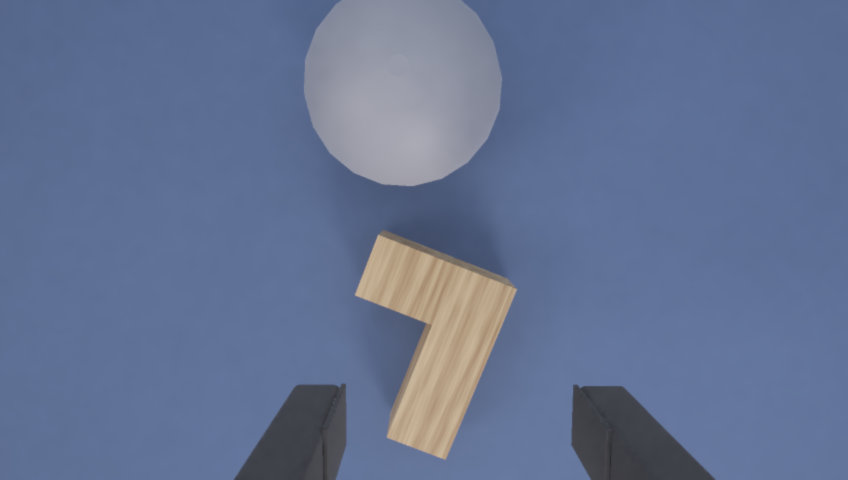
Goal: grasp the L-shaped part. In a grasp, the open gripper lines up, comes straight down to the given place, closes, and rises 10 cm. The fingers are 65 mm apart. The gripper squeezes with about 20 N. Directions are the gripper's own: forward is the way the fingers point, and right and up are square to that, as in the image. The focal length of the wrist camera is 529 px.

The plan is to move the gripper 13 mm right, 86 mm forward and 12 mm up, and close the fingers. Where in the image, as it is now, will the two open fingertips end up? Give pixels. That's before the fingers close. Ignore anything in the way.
[402, 306] and [547, 307]

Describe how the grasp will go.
A finger hits the L-shaped part on the way in.

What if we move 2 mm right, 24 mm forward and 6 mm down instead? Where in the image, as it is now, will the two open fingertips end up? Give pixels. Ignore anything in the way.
[362, 399] and [556, 400]

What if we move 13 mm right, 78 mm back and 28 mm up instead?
[355, 458] and [830, 460]

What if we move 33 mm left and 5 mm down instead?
[232, 428] and [457, 429]
